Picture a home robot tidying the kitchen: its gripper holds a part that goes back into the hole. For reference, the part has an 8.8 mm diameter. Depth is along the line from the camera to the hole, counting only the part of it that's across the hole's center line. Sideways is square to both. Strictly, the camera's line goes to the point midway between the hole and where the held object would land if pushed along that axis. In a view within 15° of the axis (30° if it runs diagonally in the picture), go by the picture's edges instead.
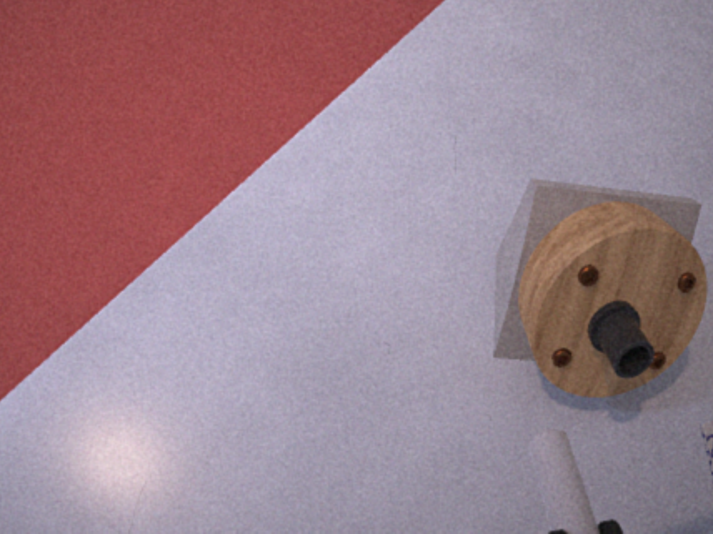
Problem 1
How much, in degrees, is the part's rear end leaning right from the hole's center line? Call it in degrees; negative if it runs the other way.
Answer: 1

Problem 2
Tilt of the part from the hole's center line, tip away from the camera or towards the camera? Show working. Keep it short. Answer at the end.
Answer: If it were straight, the part would be seen about 46° from end-on
It's seen about 58° from end-on
Its rear end leans 58 - 46 = 12° away from the camera, so its tip points towards the camera
So: towards

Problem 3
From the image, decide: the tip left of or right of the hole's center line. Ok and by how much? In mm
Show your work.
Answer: Tip at [546, 438], hole at [634, 360]
Gap along the axis ≈ 24.9 mm
Pushed straight in, it lands at [528, 374]
Its miss has a component of 102.4 px left
Scale that way ≈ 3.82 px/mm
Offset = 102.4 / 3.82 = 26.8 mm
So: left, 26.8 mm

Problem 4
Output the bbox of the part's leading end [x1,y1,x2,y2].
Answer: [532, 429, 561, 447]

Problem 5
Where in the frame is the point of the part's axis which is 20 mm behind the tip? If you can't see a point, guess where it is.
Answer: [569, 513]

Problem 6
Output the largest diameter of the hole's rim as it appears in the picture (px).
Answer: 35 px

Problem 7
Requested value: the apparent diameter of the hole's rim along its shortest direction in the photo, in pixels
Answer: 24 px
